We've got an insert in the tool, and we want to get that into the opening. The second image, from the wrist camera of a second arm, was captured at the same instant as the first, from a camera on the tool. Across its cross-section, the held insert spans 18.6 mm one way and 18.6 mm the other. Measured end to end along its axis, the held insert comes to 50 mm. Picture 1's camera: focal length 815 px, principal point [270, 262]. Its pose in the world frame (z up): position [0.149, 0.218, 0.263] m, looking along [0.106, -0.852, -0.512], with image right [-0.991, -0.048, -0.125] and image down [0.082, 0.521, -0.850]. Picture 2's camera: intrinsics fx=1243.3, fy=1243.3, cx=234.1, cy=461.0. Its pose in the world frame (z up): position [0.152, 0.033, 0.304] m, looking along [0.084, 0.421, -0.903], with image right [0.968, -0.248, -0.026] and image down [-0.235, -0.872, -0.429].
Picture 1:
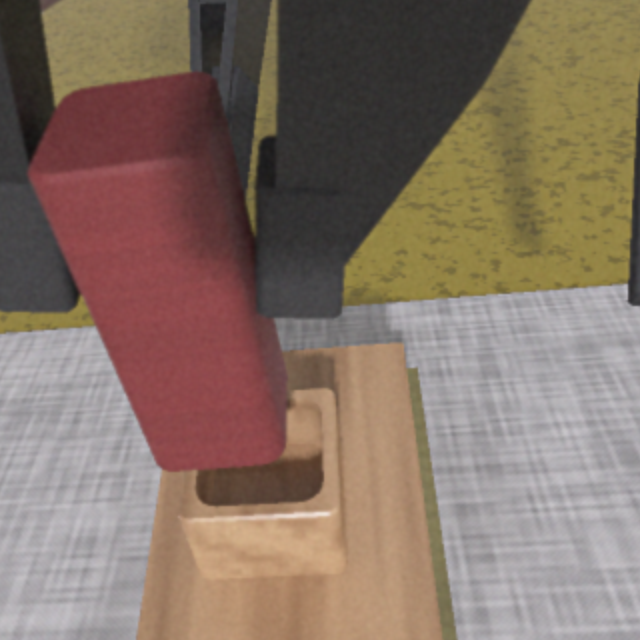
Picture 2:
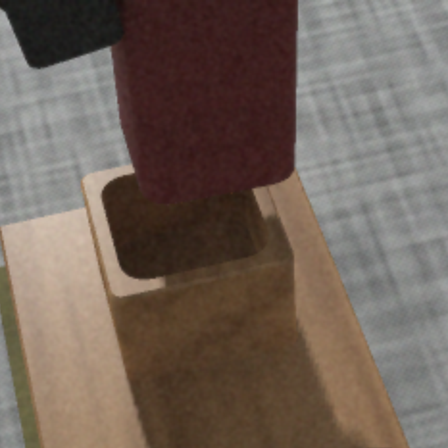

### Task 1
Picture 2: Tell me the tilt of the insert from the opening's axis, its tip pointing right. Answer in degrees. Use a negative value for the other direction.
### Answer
-2
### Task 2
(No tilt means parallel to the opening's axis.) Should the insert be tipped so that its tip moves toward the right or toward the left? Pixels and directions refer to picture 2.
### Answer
Its tip should move toward the right.
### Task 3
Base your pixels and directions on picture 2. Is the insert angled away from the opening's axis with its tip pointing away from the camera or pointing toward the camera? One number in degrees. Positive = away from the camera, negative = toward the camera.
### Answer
0
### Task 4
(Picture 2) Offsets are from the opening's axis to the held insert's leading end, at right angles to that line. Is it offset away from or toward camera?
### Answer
Away
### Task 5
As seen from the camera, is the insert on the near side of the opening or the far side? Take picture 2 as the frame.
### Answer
far
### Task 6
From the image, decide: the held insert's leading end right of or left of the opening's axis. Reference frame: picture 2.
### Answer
right
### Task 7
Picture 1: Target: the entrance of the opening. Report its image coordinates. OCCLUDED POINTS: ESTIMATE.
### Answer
[260, 449]
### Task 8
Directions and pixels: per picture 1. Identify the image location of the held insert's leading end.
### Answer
[223, 416]
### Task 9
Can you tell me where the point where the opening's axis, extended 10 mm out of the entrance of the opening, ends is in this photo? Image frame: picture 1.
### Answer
[250, 407]
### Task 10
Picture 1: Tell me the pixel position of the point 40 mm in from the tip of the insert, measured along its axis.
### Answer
[149, 192]
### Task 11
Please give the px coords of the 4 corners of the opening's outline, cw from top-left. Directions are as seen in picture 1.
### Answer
[204, 404], [321, 397], [324, 501], [192, 507]
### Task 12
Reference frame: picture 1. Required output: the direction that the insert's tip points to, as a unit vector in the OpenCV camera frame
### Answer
[0.17, 0.75, 0.64]
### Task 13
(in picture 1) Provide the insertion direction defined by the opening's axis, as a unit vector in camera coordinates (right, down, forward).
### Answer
[0.13, 0.75, 0.64]
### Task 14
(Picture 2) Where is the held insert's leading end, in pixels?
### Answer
[206, 146]
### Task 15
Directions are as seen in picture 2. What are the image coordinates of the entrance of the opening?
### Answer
[183, 215]
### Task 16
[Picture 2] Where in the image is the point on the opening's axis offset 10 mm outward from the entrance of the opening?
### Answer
[175, 154]
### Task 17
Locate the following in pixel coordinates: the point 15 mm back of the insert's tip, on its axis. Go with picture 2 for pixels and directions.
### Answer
[200, 39]
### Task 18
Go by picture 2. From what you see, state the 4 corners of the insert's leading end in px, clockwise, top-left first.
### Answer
[121, 113], [257, 88], [295, 180], [150, 208]
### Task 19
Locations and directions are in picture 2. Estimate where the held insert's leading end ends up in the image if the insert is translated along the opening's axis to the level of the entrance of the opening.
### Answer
[212, 203]
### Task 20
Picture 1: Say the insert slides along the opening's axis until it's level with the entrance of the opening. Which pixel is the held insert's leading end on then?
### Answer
[234, 455]
